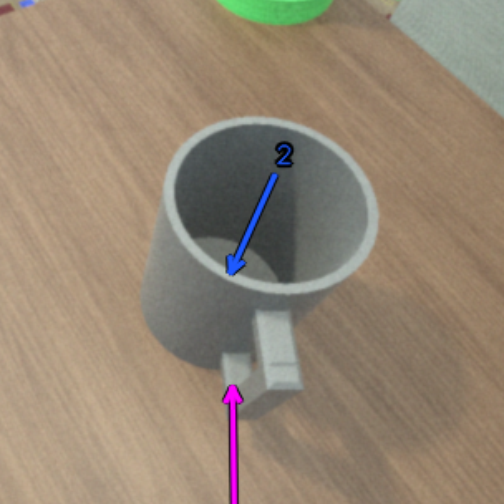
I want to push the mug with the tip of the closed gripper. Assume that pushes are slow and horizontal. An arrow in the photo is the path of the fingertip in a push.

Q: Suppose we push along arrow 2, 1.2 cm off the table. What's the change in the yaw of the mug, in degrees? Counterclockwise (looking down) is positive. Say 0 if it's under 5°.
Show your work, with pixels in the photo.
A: The push goes from (274, 175) to (230, 272).
In the photo, it goes mostly down.
The center of mass is at (234, 276). Projected to the push's height, it's at (220, 300).
The push's line passes through the center of mass.
Pushing down, through the center of mass, slides it with almost no turn.
Answer: 0
